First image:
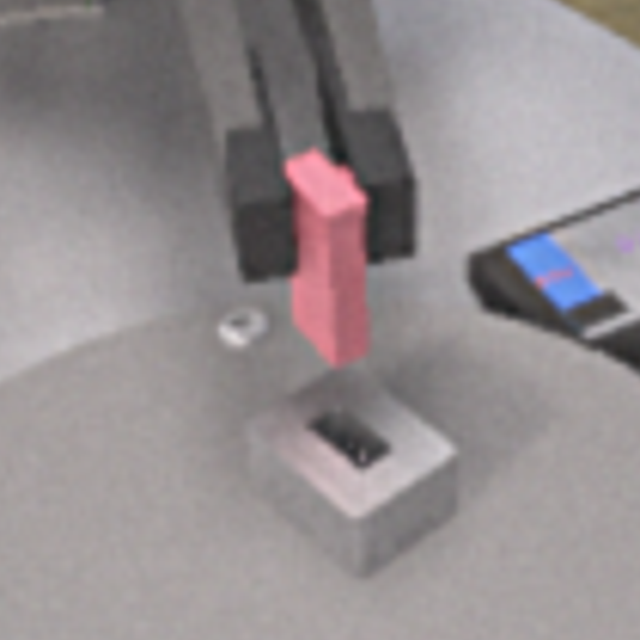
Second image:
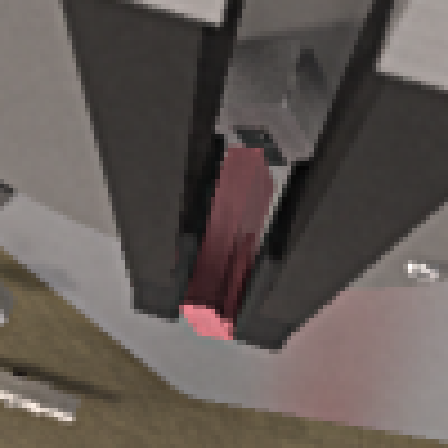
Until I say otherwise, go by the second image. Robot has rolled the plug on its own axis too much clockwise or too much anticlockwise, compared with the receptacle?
clockwise
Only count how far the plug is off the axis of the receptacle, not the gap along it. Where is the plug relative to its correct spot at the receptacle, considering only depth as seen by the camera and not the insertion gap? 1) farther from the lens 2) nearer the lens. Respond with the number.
2
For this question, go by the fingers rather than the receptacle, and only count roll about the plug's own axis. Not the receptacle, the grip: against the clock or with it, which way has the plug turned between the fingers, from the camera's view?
against
